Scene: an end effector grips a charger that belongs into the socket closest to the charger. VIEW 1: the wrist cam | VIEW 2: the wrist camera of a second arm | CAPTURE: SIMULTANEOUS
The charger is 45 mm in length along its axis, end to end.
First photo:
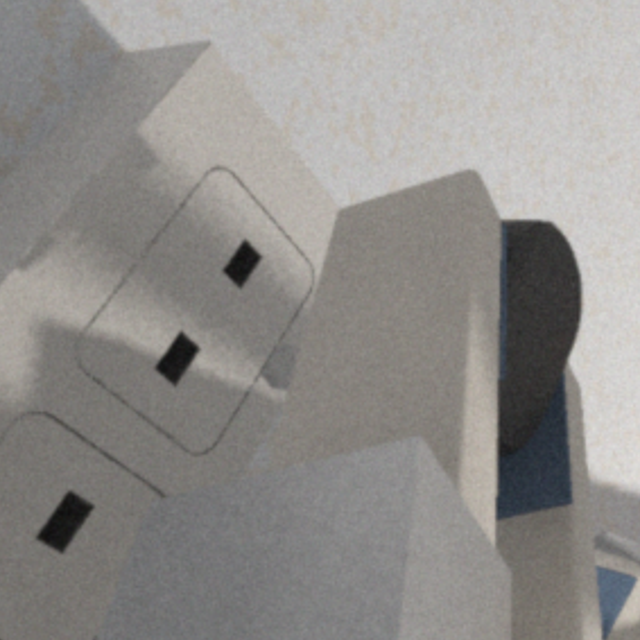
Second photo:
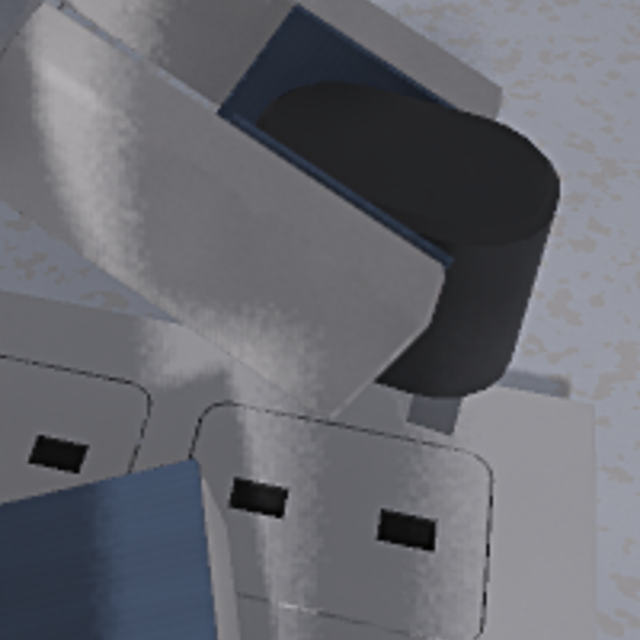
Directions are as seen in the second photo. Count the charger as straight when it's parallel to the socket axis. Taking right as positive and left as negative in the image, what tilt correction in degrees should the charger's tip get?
2.5°

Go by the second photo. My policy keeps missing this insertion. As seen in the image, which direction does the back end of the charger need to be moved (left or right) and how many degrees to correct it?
Left, 2.5 degrees

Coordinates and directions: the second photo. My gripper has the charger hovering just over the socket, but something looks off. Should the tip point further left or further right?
Further right.

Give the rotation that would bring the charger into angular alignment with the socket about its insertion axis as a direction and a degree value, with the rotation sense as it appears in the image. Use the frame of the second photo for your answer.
anticlockwise 7.3 deg

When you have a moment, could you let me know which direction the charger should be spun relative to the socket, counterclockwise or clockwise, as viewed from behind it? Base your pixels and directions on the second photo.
Counterclockwise

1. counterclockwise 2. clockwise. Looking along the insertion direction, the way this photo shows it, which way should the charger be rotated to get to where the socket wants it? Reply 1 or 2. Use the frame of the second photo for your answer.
1

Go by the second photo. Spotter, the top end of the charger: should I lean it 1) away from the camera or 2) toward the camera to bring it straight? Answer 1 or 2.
1

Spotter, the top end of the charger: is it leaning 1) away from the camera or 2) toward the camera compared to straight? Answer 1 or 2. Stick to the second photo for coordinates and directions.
2
